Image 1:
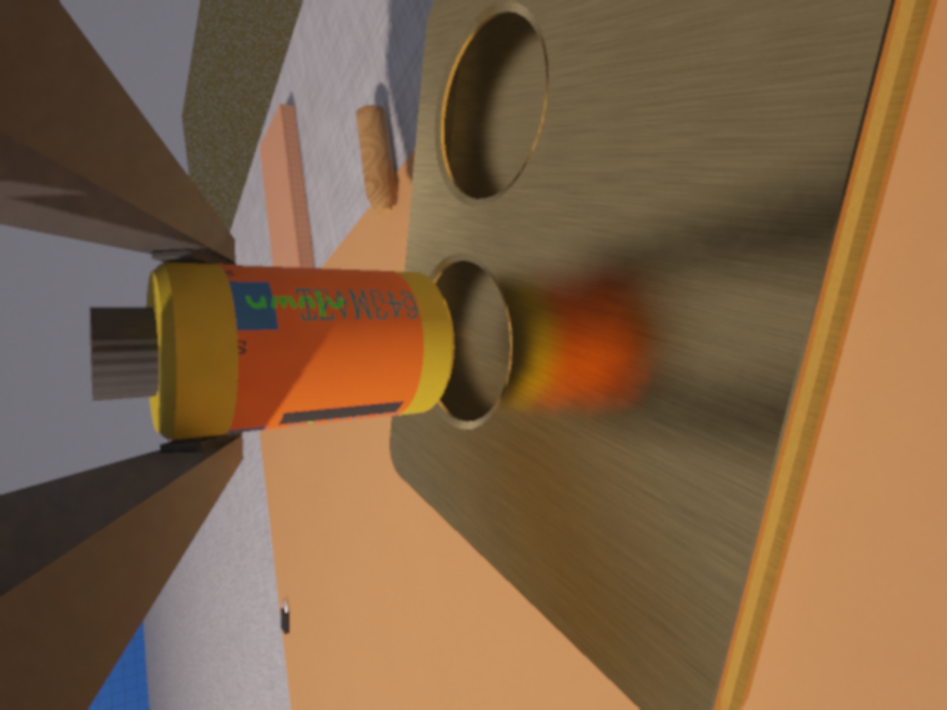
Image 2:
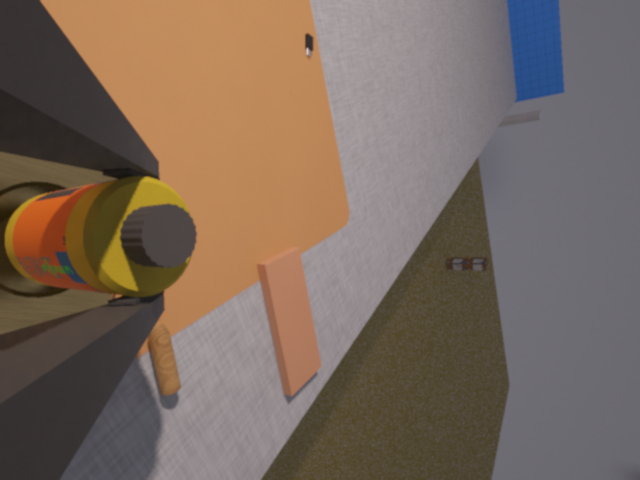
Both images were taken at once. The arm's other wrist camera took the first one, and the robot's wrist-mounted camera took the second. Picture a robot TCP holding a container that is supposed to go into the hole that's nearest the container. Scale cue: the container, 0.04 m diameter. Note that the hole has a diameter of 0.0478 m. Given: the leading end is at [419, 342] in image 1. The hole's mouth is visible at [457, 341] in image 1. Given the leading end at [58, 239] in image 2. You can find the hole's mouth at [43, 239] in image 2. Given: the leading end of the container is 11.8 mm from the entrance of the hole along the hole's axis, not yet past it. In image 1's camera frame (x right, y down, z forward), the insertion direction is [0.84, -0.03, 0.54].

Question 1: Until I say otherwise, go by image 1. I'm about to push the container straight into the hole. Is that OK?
Yes. It's lined up and straight, so guide it straight in.
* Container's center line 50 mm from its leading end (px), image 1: [239, 348]
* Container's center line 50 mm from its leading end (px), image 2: [119, 237]
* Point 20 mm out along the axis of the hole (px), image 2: [63, 238]
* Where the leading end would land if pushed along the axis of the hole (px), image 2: [47, 239]
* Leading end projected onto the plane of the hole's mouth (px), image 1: [454, 340]
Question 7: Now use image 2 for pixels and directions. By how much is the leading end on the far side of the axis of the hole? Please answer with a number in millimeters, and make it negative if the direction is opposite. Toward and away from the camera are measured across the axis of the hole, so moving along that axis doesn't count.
+1.5
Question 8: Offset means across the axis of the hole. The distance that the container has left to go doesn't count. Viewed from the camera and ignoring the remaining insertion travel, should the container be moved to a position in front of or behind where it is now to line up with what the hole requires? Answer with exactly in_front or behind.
in_front
